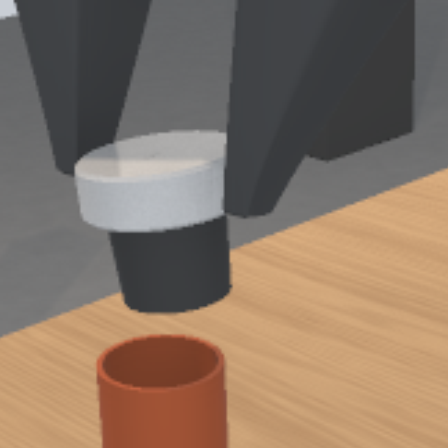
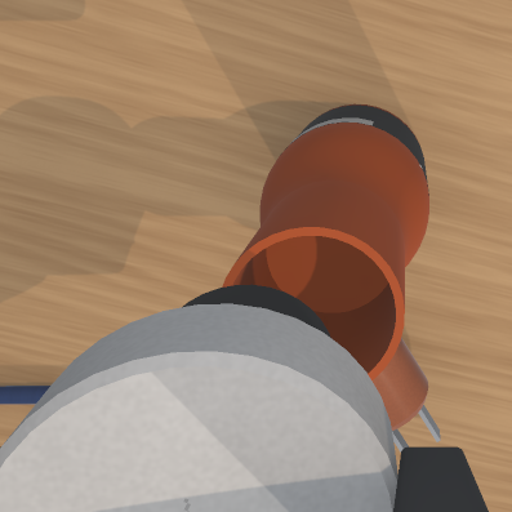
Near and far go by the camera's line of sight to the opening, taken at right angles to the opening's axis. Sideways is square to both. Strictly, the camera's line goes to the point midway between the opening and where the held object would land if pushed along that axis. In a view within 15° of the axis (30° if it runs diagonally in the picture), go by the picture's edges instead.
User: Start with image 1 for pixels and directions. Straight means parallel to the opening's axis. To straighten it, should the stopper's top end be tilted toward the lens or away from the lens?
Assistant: Toward the lens, 3 degrees.
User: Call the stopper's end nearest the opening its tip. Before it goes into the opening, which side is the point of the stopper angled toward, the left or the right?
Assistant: It's angled toward the right.
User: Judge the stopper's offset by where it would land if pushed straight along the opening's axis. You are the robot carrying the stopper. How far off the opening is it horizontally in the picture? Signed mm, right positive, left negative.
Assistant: +5.3 mm
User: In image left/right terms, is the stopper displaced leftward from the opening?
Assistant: No
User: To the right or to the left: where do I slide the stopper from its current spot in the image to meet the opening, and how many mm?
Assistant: To the left, 5.3 mm
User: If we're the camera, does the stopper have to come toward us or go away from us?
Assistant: away from us
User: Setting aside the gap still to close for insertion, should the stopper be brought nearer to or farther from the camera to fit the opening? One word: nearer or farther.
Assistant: farther
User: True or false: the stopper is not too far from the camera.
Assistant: True
